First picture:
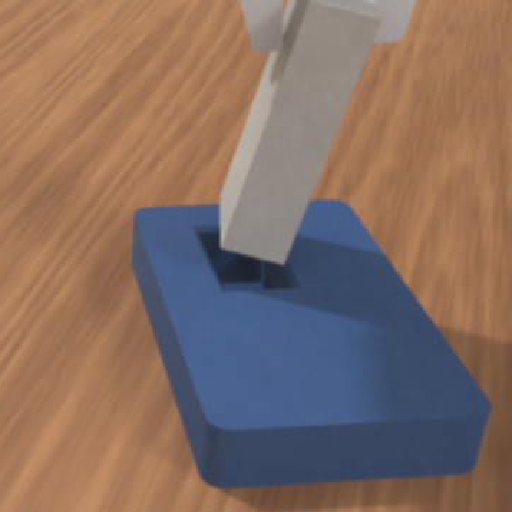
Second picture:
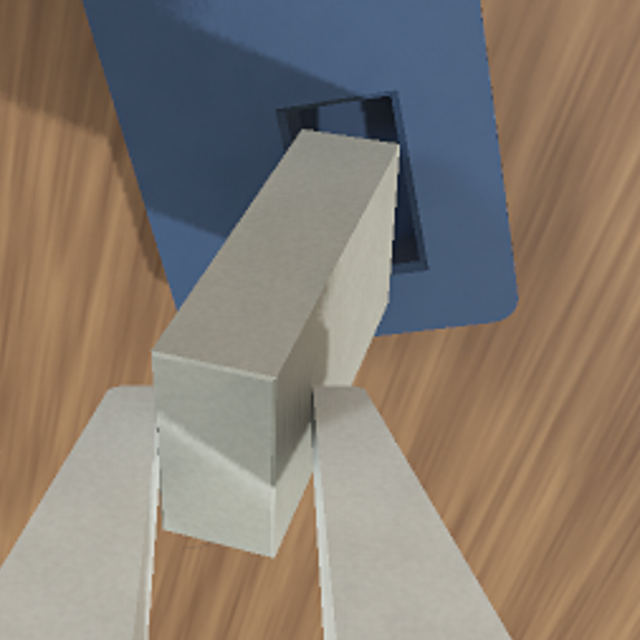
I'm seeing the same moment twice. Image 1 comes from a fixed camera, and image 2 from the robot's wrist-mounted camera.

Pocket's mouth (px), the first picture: (244, 255)
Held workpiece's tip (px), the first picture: (250, 230)
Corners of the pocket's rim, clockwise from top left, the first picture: (197, 228), (261, 225), (294, 285), (224, 288)
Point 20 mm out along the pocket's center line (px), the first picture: (254, 168)
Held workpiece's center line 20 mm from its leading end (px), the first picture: (282, 142)
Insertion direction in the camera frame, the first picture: [0.00, 0.83, 0.56]
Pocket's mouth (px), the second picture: (354, 192)
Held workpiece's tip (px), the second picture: (347, 217)
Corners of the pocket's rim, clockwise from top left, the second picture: (284, 115), (390, 98), (420, 265), (321, 277)
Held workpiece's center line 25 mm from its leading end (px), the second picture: (290, 320)
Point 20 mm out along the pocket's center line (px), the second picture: (346, 269)
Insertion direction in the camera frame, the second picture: [0.12, -0.55, 0.83]
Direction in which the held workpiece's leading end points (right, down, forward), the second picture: [0.33, -0.54, 0.77]
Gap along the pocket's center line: 6 mm
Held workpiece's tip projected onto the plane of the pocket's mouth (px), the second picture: (349, 197)
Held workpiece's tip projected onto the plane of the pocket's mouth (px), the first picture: (247, 254)
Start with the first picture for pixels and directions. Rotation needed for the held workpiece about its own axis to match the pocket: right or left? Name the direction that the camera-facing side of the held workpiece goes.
Right
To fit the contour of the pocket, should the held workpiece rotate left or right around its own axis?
Right
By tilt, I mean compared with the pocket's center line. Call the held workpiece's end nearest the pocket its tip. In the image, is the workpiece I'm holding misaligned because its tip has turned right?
No
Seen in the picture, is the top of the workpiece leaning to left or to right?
right
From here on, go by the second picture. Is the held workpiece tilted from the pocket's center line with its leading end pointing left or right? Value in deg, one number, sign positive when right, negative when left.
12.4
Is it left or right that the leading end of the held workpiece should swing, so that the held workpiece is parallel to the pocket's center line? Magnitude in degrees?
12.4° left
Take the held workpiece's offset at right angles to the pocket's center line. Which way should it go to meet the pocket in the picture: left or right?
Right
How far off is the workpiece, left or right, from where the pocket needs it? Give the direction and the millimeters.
1 mm left
